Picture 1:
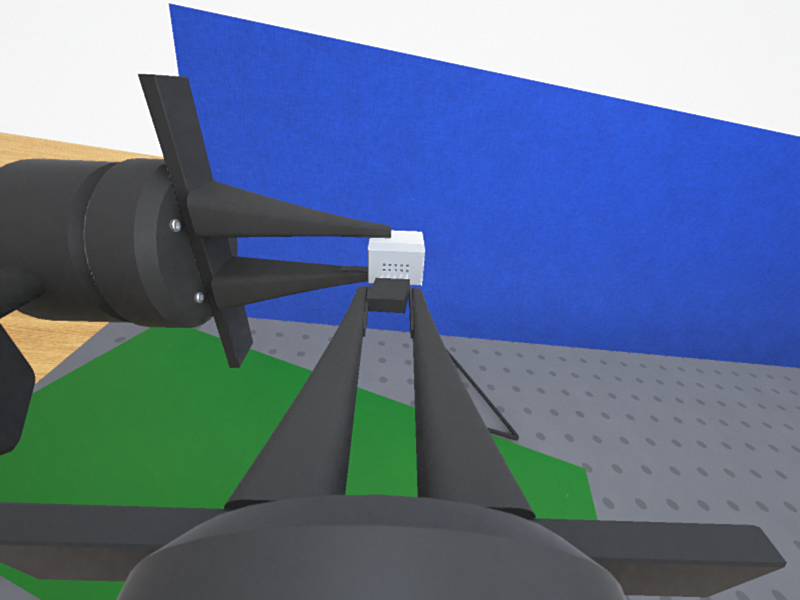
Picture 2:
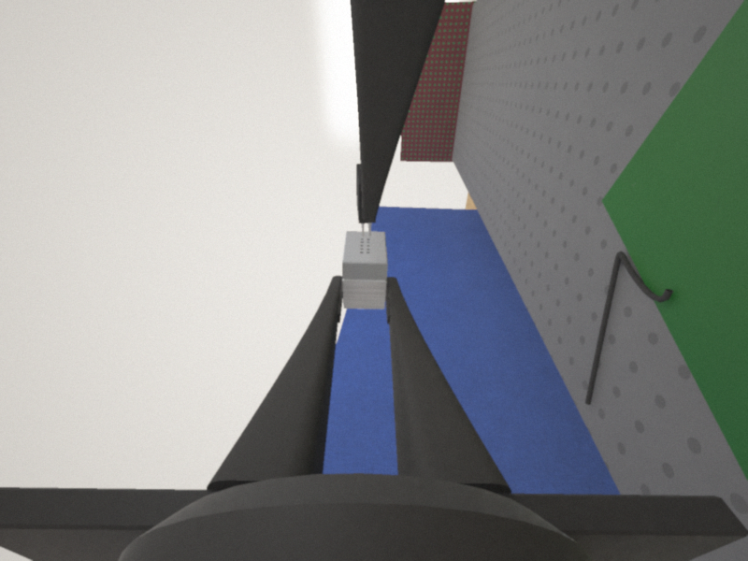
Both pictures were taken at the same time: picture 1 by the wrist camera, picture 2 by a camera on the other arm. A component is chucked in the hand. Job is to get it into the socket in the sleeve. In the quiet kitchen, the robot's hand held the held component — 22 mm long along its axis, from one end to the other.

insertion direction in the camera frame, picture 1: [0.01, -0.53, 0.85]
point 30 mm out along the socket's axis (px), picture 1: (395, 306)
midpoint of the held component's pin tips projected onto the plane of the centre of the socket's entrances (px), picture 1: (395, 267)
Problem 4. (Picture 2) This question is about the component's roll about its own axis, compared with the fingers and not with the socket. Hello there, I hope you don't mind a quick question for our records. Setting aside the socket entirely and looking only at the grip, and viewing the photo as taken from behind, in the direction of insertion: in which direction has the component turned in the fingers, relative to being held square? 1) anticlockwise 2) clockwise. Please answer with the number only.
1
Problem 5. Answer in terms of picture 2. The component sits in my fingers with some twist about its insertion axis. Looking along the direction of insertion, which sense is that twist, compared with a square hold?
Counterclockwise
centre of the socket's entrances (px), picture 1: (395, 268)
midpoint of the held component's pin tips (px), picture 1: (395, 276)
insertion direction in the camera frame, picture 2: [-0.02, 0.80, 0.60]
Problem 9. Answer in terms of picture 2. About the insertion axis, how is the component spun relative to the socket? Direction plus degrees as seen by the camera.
CCW 5.0°
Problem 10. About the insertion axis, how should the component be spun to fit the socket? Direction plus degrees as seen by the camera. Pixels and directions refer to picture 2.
CW 5.0°
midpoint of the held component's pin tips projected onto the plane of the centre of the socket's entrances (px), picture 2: (365, 245)
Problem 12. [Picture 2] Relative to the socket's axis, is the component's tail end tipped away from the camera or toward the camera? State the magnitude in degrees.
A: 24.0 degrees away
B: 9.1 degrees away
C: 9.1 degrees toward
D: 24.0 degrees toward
C
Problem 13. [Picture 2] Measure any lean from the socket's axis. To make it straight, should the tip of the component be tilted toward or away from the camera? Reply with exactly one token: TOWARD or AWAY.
TOWARD
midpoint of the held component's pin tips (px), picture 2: (365, 227)
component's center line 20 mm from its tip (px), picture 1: (386, 302)
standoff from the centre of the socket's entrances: 8.1 mm
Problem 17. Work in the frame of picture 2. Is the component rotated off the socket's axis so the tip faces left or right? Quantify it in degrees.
right, 0.3 degrees
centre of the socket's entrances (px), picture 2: (365, 245)
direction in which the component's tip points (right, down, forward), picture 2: [-0.02, 0.70, 0.72]
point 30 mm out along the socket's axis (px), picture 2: (366, 169)
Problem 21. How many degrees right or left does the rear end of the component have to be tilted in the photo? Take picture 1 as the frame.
9.1° right.
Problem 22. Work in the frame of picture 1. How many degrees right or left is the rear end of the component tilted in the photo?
9.1° left.
